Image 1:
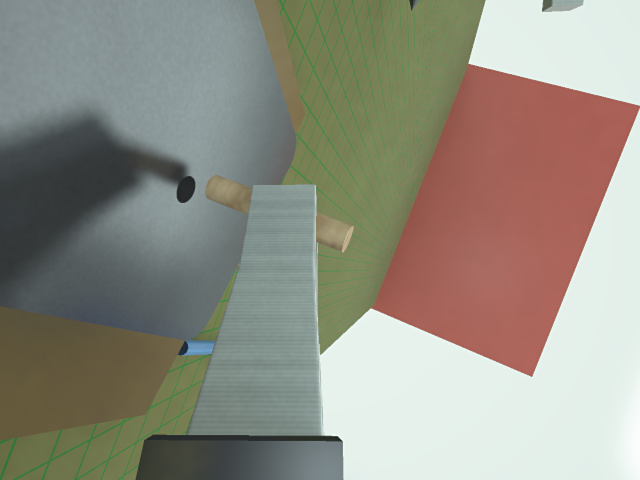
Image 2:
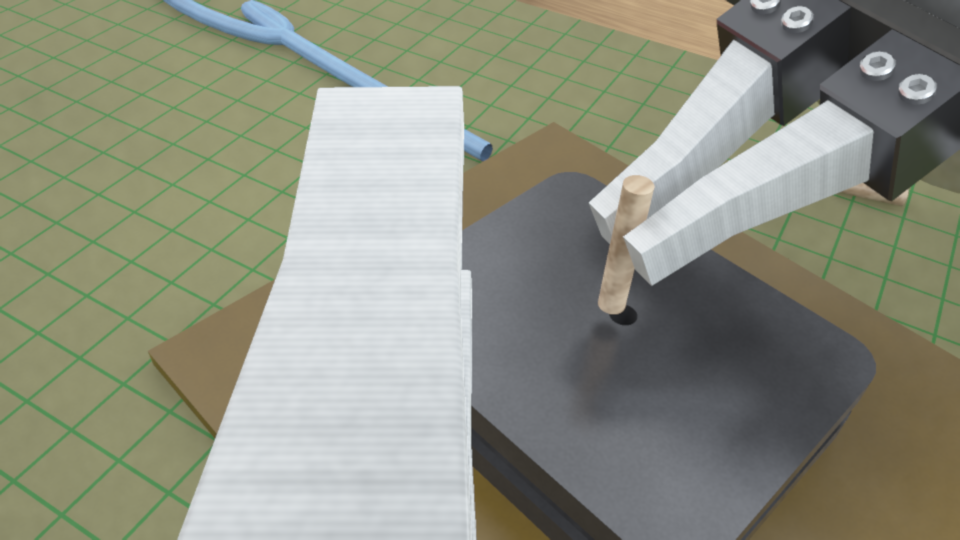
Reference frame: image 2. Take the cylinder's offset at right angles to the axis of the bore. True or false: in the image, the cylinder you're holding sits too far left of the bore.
True
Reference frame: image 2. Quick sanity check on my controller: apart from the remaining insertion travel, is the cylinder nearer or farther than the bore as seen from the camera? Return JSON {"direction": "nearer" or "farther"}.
{"direction": "nearer"}
